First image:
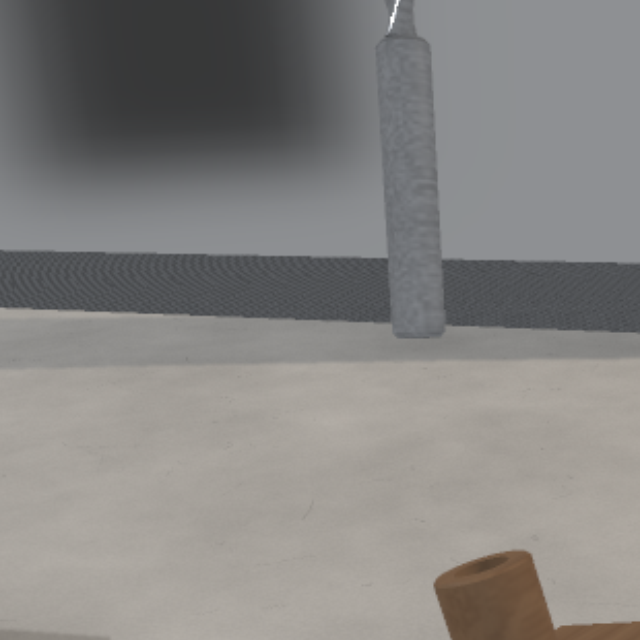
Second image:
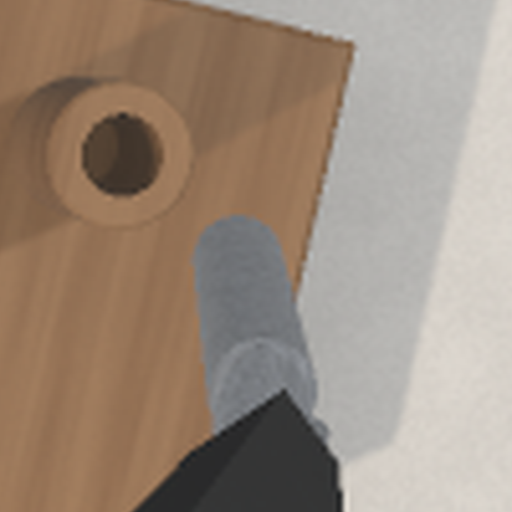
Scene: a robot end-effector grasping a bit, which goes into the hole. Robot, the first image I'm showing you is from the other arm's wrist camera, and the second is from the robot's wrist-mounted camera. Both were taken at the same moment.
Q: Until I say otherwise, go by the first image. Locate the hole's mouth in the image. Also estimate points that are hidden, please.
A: x=481, y=566
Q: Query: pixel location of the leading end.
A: x=419, y=337
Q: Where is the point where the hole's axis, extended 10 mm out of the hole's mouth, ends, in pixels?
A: x=457, y=490
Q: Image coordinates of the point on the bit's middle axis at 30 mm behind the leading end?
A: x=405, y=84
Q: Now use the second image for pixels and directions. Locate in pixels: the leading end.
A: x=237, y=257
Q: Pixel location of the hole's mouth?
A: x=122, y=155
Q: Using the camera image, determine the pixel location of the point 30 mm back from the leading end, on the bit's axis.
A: x=258, y=372
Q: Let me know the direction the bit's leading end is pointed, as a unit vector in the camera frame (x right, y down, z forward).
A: [-0.08, -0.15, 0.98]
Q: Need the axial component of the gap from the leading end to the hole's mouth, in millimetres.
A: 29 mm
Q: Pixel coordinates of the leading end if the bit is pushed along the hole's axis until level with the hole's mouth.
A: x=152, y=228
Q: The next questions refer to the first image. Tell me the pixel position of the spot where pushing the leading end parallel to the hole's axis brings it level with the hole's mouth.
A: x=488, y=554
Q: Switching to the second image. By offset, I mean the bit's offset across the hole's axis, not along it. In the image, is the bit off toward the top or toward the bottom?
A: Bottom
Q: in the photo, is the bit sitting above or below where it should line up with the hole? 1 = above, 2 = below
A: 2
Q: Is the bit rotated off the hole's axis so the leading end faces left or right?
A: right
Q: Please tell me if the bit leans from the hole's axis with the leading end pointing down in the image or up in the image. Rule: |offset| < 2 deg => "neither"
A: up
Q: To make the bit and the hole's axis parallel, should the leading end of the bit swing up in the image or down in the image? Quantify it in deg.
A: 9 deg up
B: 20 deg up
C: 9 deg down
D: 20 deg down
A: C
